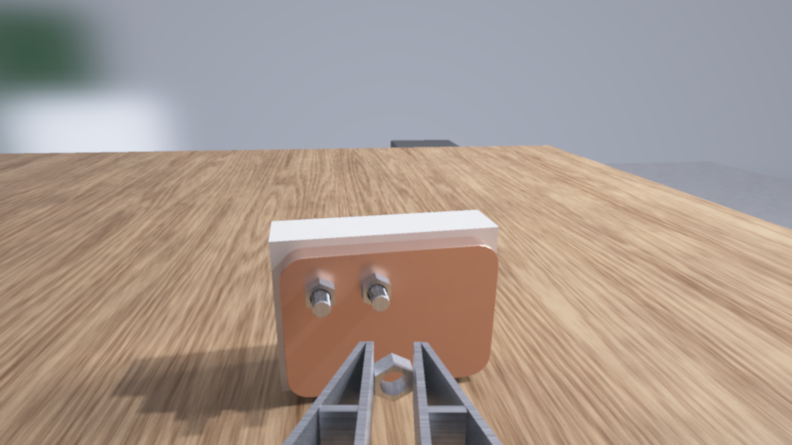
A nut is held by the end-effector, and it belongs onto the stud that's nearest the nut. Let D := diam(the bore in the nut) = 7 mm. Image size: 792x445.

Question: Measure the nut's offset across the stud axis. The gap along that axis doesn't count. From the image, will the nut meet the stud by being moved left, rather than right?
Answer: No
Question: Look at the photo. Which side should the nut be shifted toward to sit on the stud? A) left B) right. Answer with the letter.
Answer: B
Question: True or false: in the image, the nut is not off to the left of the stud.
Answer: False
